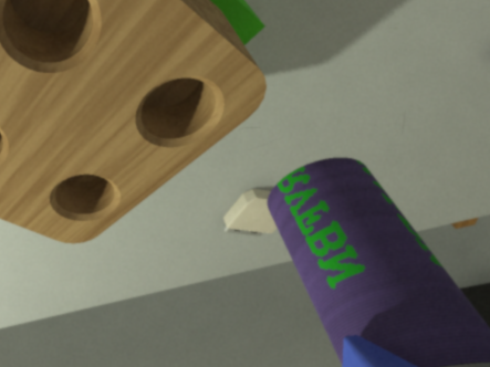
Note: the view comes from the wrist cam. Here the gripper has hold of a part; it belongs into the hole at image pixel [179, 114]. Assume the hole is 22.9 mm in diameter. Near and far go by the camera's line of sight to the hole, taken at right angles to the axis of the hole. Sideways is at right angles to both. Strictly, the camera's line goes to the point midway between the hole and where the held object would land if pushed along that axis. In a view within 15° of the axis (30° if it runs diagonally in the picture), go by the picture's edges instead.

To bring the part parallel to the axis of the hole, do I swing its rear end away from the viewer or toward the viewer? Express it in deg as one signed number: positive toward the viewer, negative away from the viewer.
0
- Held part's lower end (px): [315, 190]
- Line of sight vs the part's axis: 56°
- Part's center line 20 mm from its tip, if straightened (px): [362, 267]
